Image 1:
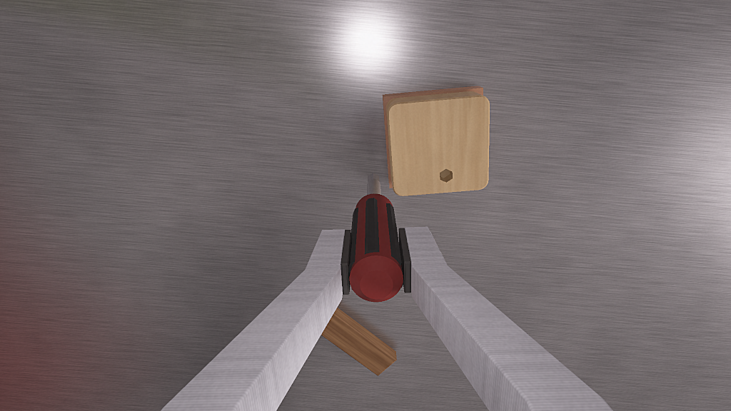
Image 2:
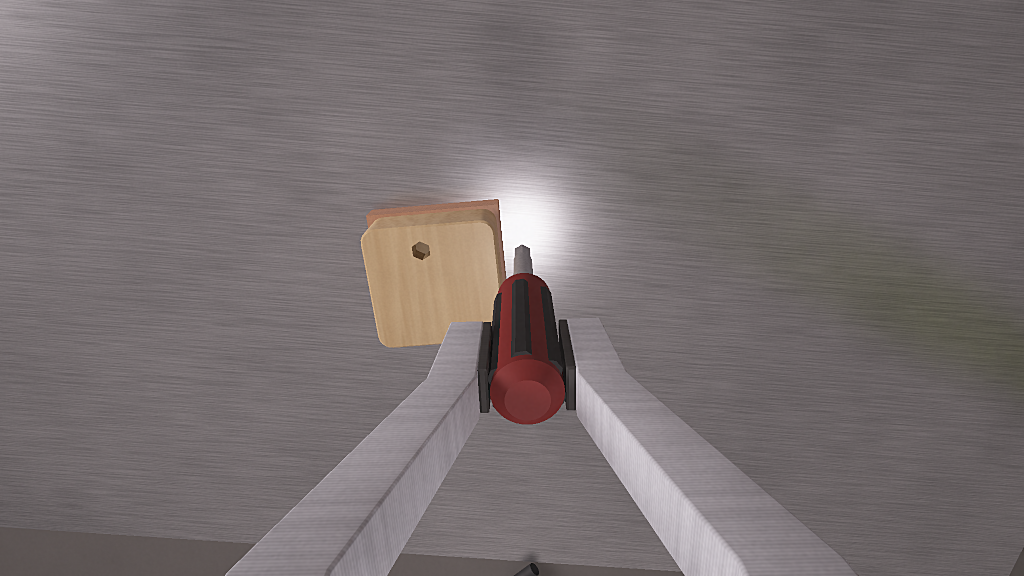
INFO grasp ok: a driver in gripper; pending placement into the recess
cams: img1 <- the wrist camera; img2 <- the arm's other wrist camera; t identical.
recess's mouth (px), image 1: (446, 175)
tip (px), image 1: (373, 178)
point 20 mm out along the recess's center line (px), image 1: (453, 188)
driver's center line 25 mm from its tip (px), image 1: (373, 196)
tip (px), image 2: (522, 252)
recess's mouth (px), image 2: (421, 250)
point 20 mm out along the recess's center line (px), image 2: (411, 269)
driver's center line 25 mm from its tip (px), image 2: (523, 276)
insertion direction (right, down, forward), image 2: [0.01, -0.36, 0.93]
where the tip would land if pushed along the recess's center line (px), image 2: (522, 249)
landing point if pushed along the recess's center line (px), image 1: (373, 176)
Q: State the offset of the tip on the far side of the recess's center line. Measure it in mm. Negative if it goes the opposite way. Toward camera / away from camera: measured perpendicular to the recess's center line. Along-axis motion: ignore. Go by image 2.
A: -9.3
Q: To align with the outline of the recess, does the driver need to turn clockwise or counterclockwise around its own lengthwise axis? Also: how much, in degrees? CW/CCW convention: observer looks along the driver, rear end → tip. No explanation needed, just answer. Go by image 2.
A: counterclockwise, 3°
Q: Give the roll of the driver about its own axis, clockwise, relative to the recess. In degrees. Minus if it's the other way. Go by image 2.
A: 3
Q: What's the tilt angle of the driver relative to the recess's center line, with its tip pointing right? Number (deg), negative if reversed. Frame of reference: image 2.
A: 0
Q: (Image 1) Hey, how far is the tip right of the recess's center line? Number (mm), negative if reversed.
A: -34.6
